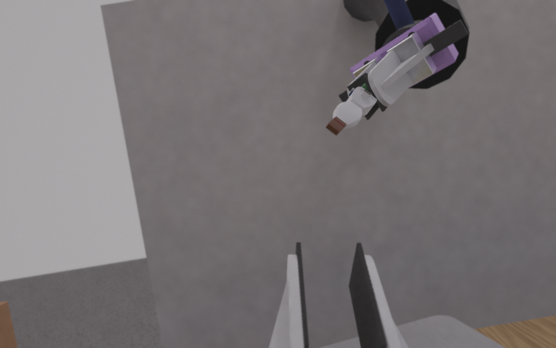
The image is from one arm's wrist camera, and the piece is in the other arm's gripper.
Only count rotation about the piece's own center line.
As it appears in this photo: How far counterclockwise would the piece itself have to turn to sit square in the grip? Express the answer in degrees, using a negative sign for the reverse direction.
-23
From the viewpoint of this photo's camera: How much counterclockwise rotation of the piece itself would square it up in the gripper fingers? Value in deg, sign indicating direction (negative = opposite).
-23
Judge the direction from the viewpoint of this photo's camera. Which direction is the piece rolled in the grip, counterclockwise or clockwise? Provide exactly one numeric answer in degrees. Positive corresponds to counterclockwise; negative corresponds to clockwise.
23
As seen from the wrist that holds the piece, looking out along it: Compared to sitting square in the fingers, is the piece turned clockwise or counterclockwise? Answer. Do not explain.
clockwise
